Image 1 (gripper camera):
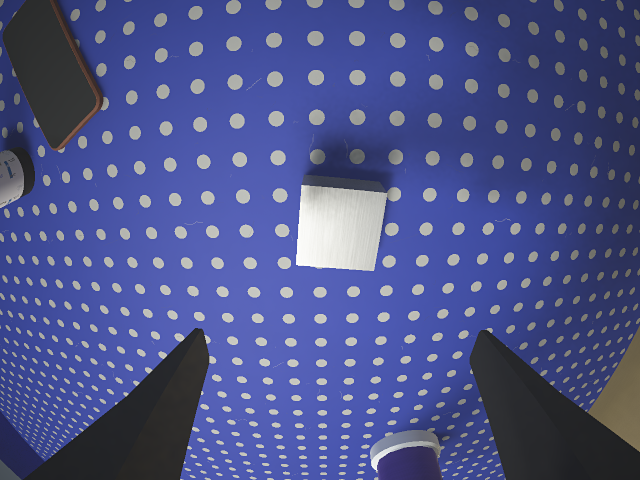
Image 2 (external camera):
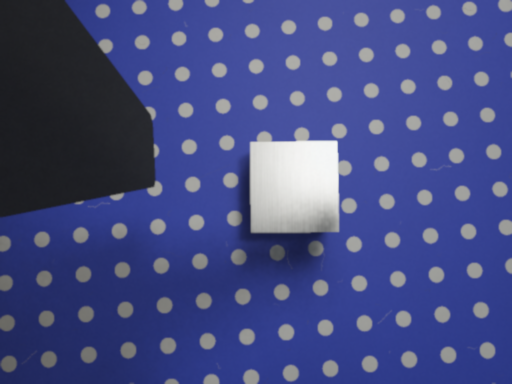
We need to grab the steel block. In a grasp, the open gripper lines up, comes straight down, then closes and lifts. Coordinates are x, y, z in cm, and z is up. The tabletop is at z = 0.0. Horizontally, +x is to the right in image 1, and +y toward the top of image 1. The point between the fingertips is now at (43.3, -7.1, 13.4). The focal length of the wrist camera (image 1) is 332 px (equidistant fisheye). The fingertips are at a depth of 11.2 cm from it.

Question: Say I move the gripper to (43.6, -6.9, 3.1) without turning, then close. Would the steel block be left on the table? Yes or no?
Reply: Yes

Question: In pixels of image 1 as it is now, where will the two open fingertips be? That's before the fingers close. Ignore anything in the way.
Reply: (260, 230) and (417, 234)

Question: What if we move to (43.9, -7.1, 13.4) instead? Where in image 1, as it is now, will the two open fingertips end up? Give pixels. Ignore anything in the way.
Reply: (221, 345) and (487, 343)

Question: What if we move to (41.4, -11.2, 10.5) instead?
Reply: (203, 363) and (399, 370)
